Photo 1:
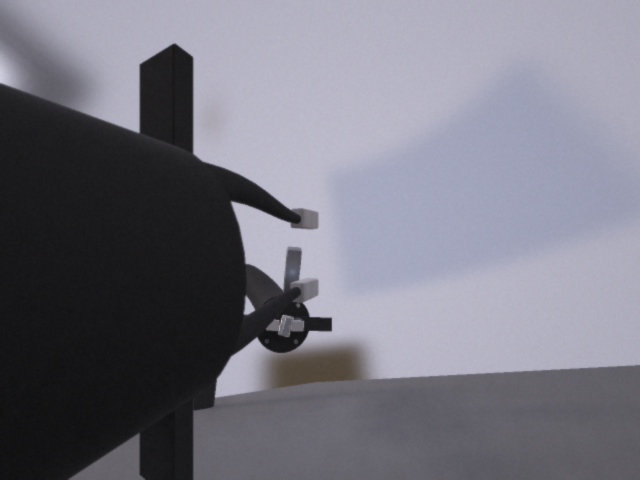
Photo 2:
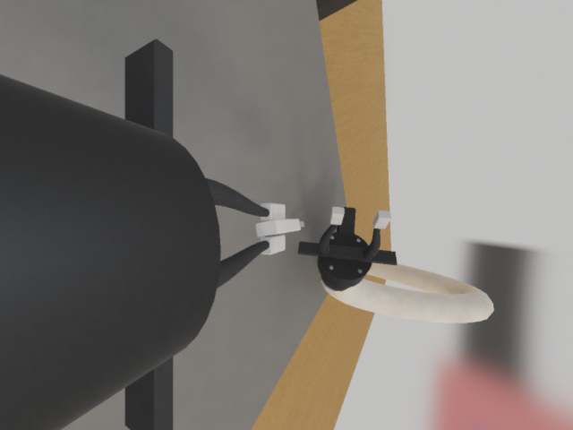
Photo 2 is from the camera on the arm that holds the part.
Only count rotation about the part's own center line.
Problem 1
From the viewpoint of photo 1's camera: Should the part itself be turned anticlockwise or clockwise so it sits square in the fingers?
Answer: Anticlockwise
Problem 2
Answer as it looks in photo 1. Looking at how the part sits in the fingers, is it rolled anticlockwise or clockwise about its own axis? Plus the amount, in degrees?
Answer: 11 deg clockwise
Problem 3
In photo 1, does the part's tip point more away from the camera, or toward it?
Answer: Toward
